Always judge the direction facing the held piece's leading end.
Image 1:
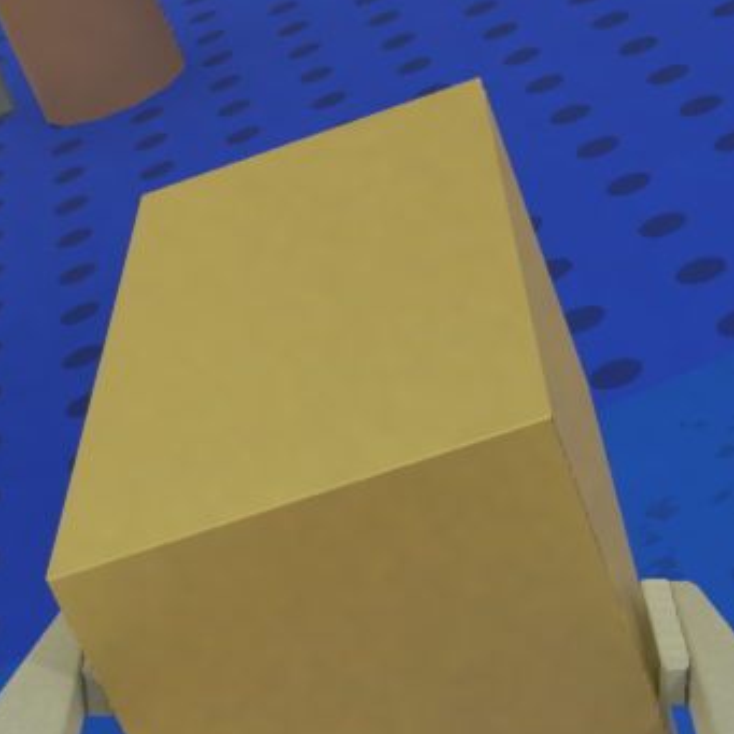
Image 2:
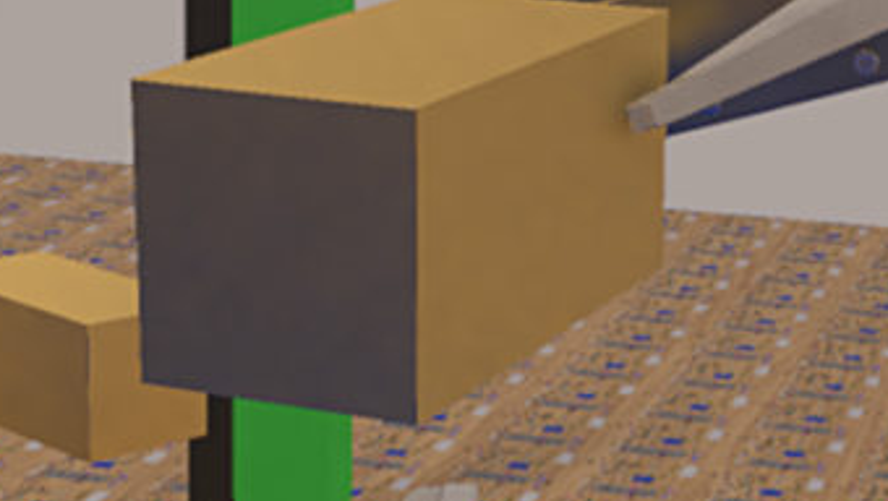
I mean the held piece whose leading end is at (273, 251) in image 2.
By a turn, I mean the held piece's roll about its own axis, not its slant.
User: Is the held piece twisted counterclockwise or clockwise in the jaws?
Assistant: Clockwise

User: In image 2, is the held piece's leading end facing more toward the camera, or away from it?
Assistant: Toward
